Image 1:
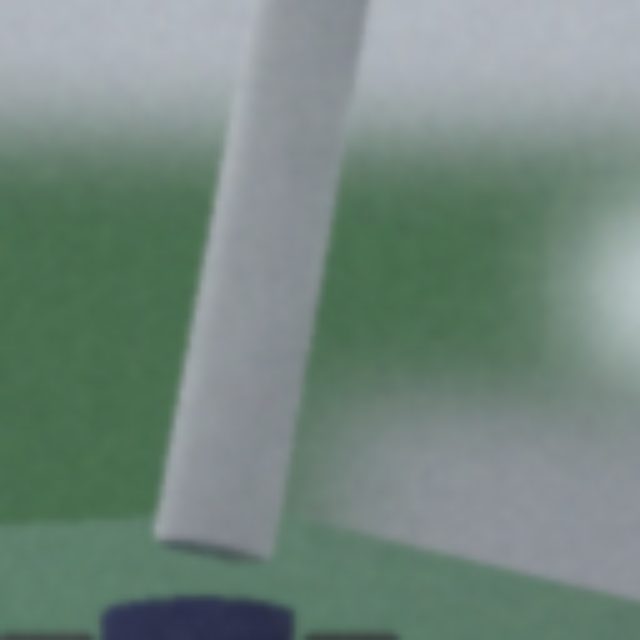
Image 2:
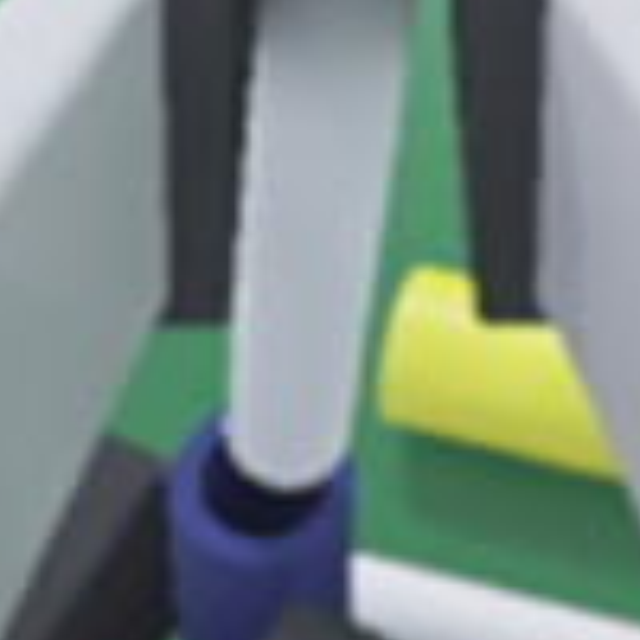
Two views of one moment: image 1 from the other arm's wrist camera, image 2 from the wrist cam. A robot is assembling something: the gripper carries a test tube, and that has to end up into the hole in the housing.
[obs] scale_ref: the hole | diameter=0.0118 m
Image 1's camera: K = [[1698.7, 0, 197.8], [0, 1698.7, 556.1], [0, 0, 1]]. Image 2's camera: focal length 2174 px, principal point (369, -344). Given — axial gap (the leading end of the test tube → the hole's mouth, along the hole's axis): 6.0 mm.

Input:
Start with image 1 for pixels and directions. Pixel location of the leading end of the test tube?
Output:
(212, 551)
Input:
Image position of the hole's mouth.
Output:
(198, 615)
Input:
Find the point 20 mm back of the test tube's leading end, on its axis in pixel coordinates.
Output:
(251, 332)
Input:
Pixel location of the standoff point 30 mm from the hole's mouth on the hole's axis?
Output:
(198, 286)
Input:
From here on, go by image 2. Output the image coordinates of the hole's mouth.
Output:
(263, 480)
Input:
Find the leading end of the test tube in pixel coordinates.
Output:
(287, 431)
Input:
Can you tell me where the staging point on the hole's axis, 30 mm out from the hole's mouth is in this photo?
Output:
(255, 253)
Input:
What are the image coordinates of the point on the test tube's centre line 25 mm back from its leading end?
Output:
(304, 288)
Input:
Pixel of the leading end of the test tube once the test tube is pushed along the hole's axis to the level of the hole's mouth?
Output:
(288, 473)
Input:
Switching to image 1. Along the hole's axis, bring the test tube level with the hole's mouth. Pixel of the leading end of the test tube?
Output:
(212, 619)
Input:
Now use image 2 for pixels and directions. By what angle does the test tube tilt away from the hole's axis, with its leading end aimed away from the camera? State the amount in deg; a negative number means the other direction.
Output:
11
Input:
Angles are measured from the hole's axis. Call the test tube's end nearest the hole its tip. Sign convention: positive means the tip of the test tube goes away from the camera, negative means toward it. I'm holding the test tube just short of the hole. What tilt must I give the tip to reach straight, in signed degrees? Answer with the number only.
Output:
-11
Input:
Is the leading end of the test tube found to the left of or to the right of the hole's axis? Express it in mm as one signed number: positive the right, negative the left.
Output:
2.3
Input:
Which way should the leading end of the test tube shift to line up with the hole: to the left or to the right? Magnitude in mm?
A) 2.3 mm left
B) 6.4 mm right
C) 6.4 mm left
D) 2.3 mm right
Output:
A
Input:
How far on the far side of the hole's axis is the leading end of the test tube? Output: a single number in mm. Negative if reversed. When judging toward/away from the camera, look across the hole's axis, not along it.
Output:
0.5
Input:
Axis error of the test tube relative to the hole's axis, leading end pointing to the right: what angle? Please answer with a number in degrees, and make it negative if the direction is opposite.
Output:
-3
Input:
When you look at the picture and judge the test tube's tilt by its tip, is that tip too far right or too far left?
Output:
The tip is too far left.
